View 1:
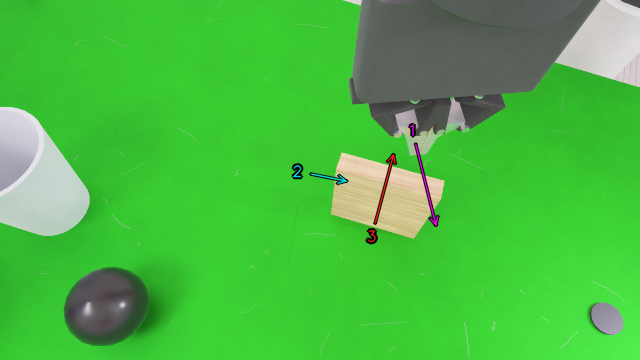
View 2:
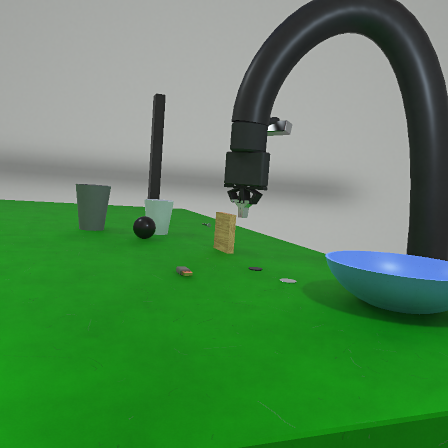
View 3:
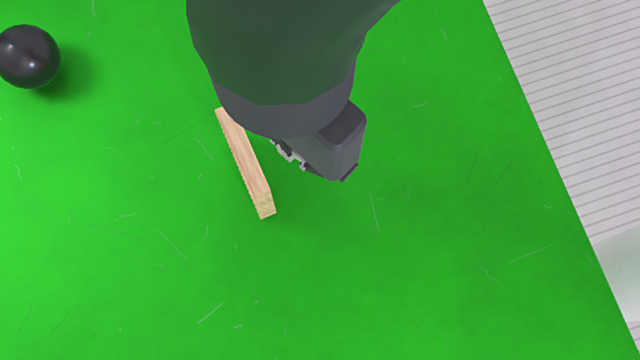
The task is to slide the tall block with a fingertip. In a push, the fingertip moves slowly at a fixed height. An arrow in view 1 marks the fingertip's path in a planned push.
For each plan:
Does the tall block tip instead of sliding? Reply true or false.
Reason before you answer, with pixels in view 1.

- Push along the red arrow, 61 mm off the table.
Center of mass: (381, 199)
Path: (375, 223) to (393, 154)
The push is 61 mm up, and the edge of the base is 6 mm past the center of mass.
Tipping takes table friction over about 0.1, and most tables have more.
Answer: true
